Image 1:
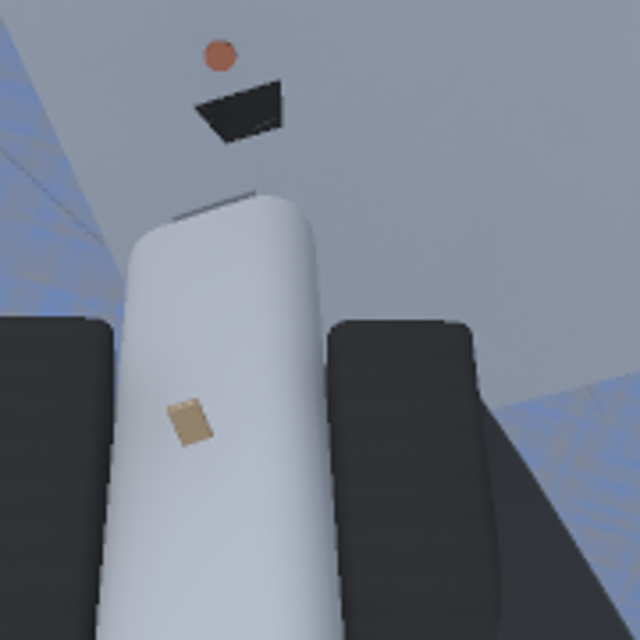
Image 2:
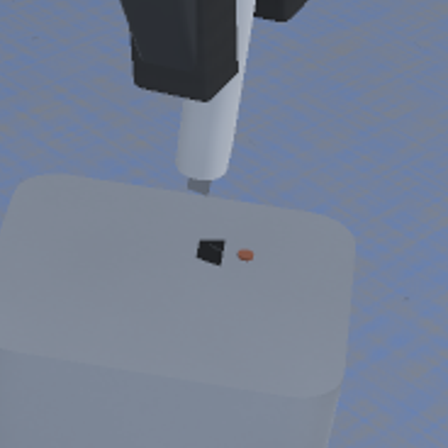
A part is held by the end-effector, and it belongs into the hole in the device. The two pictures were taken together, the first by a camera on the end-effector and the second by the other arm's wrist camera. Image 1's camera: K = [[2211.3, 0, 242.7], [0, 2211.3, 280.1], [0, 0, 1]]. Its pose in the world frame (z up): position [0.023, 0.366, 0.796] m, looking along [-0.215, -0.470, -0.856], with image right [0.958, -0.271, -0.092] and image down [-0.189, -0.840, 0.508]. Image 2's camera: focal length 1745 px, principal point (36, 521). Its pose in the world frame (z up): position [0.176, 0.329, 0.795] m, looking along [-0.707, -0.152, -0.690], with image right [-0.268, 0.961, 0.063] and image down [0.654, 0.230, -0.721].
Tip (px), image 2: (200, 181)
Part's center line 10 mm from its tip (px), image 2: (209, 114)

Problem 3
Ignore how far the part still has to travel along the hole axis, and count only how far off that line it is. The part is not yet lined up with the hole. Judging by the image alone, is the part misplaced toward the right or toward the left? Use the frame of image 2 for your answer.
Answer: Toward the left

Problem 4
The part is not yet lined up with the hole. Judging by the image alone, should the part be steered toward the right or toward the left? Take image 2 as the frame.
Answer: Toward the right

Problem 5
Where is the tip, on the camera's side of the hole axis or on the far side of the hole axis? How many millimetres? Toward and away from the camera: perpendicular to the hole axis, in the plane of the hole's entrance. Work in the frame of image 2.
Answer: 1.7 mm to the far side
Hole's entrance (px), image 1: (245, 114)
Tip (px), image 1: (222, 220)
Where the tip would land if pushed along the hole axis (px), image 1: (235, 156)

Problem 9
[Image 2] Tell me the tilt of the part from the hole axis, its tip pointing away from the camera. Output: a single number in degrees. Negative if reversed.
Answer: 6

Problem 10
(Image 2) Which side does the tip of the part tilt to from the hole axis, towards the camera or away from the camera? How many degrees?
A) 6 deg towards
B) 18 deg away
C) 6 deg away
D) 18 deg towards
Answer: C
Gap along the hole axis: 8.6 mm
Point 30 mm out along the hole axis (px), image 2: (245, 30)
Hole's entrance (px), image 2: (210, 250)
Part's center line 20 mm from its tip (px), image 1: (220, 391)
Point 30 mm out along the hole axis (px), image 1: (192, 370)
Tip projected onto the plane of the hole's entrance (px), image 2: (191, 240)

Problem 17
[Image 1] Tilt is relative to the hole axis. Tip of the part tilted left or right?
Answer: Left

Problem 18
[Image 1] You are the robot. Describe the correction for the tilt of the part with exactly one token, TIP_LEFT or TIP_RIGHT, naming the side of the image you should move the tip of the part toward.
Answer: TIP_RIGHT
